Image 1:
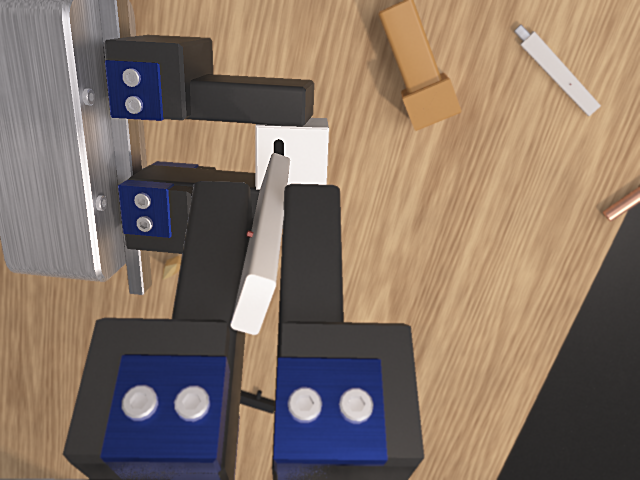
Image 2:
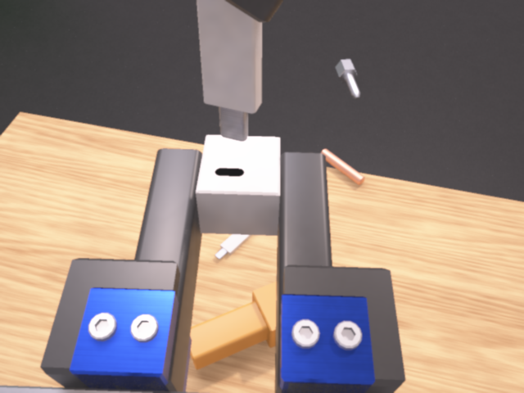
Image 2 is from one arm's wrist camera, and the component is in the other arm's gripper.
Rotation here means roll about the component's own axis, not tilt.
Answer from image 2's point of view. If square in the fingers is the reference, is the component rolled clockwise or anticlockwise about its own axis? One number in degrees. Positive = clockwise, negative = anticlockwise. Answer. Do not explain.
17
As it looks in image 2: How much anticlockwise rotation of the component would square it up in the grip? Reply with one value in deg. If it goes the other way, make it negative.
17
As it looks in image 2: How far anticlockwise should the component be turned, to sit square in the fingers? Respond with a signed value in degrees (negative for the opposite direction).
17
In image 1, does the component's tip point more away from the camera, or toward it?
away
